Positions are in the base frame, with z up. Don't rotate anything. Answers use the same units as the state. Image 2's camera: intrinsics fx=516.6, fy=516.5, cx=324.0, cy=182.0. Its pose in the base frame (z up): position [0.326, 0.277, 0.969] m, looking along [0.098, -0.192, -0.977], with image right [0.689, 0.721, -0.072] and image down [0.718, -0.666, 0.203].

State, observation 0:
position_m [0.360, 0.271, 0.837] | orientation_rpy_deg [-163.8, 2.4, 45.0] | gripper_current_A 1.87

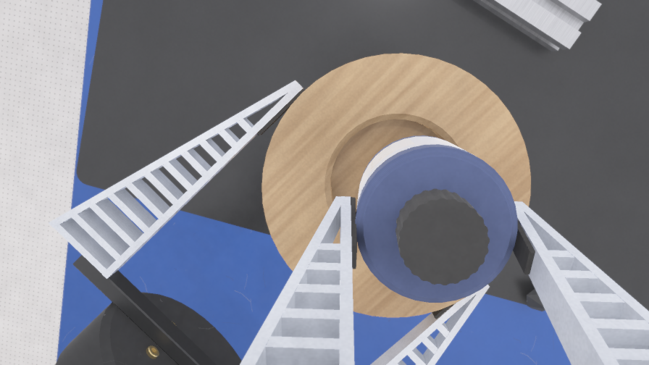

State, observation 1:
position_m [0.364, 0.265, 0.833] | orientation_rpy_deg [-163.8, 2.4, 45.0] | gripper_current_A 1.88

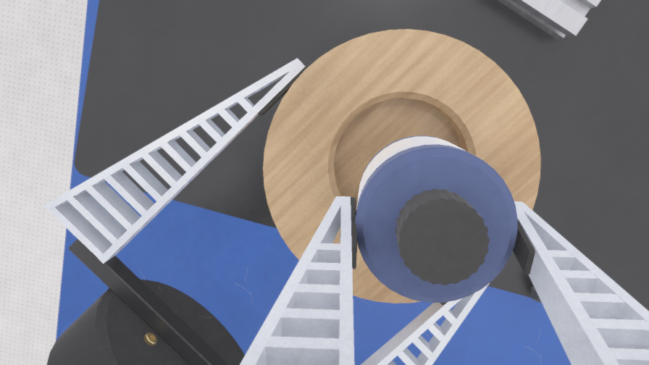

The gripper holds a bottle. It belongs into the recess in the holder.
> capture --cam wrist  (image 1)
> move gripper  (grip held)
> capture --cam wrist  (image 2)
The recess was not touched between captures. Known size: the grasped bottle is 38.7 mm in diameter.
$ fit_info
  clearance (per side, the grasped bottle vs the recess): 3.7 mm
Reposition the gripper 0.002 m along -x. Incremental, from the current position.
[-0.002, 0.000, 0.000]

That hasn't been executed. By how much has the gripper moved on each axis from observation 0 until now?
[0.004, -0.006, -0.004]
